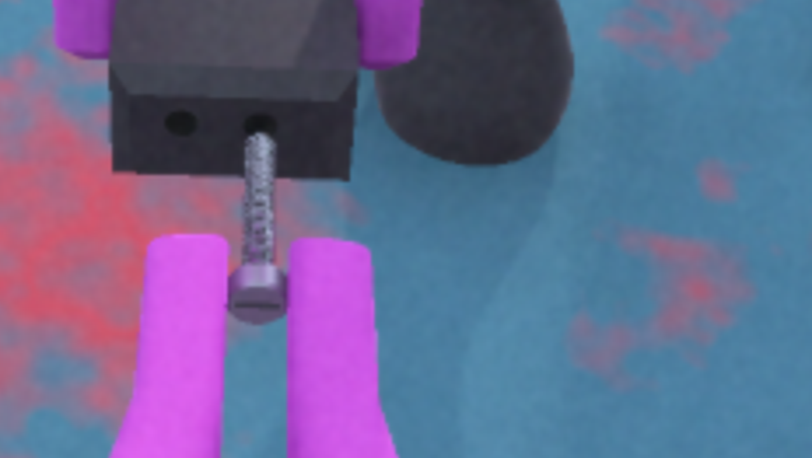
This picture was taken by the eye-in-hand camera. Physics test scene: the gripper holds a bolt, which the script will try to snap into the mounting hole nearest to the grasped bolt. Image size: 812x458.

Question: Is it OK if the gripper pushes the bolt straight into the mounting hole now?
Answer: Yes. It's lined up and straight, so guide it straight in.
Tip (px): (260, 144)
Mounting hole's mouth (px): (260, 126)
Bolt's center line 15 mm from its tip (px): (258, 256)
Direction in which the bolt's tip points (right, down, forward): [0.03, -0.62, 0.79]
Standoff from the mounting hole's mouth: 2.7 mm
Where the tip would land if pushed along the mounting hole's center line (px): (260, 125)
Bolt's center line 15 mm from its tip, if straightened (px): (258, 256)
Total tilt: 0°
